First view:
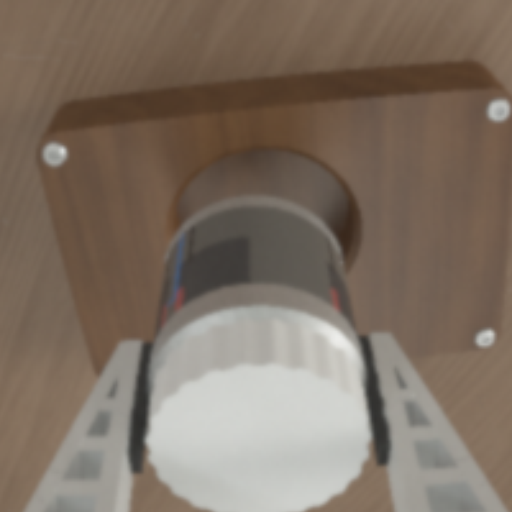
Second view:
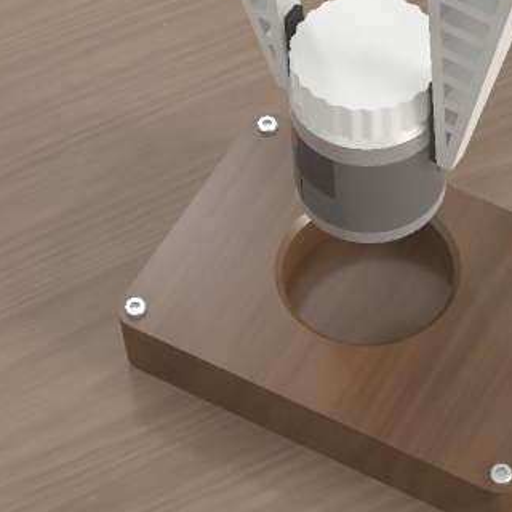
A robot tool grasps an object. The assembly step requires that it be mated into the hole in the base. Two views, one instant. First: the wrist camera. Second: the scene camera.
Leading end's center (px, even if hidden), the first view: (253, 270)
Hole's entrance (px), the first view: (264, 236)
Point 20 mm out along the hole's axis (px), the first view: (266, 278)
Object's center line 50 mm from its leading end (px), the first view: (258, 423)
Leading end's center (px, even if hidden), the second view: (370, 186)
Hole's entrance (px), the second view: (367, 267)
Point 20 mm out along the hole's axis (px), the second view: (366, 225)
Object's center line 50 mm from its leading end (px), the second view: (367, 67)
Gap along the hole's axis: 27.5 mm
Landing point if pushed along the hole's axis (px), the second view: (372, 244)
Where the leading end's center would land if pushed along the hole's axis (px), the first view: (251, 212)
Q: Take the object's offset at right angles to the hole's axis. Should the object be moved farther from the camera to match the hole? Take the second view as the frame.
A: No
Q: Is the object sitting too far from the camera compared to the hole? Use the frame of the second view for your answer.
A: Yes
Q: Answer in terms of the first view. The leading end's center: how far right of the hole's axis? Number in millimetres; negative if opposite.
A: -3.0
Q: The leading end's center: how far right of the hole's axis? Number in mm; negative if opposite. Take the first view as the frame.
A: -3.0
